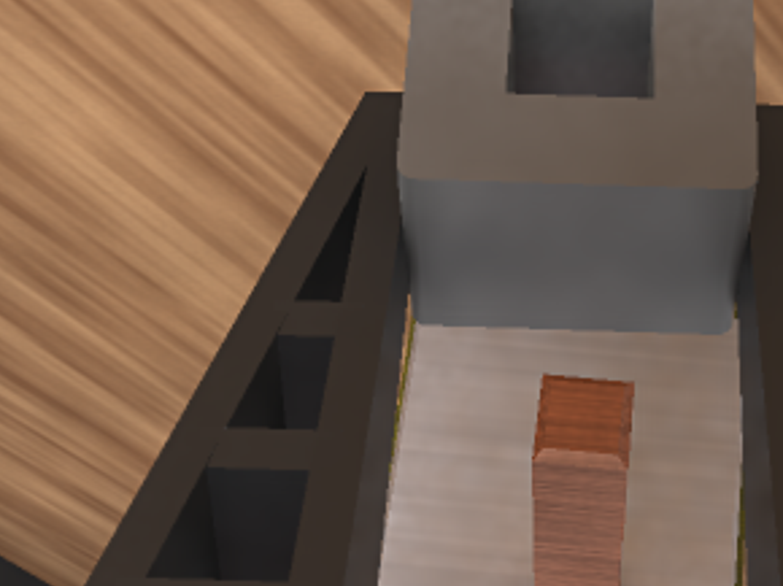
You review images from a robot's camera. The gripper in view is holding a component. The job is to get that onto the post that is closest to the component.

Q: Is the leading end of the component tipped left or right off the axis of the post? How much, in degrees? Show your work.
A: Leading end at [576, 192]
10 mm back along its center line: [579, 103]
If it were straight, that would be at [578, 103]
The difference has a component of 1.3 px right
At about 17.4 px/mm, that's 1.3 / 17.4 = 0.1 mm
Its back end leans asin(0.1 / 10) = 1° that way, so its leading end points left
Answer: left, 1°
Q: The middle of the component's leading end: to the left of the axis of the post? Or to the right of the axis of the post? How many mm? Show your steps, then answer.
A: Leading end at [576, 192], post at [584, 416]
Gap along the axis ≈ 40.3 mm
Pushed straight on, it lands at [571, 461]
Its miss has a component of 11.6 px left
Scale that way ≈ 12.9 px/mm
Offset = 11.6 / 12.9 = 0.9 mm
Answer: left, 0.9 mm
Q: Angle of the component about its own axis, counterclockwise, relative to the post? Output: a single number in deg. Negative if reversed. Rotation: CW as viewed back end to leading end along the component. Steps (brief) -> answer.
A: Across its leading end, its midline runs from [422, 187] to [730, 197]
Matched to the post, that would run from [423, 178] to [730, 207]
So it's rolled about 4° counterclockwise
Answer: 4
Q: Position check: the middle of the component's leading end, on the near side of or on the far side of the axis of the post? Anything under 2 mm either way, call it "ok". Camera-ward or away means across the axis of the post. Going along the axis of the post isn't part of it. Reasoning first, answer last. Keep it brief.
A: Leading end at [576, 192], post at [584, 416]
Gap along the axis ≈ 40.3 mm
Pushed straight on, it lands at [571, 461]
Its miss has a component of 44.7 px to the near side
Scale that way ≈ 12.08 px/mm
Offset = 44.7 / 12.08 = 3.7 mm
Answer: near side
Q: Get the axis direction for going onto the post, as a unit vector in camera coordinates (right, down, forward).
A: [-0.03, 0.60, 0.80]
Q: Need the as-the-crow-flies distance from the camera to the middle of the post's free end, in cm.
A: 16.4 cm
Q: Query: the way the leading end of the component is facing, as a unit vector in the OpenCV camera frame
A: [-0.03, 0.60, 0.80]
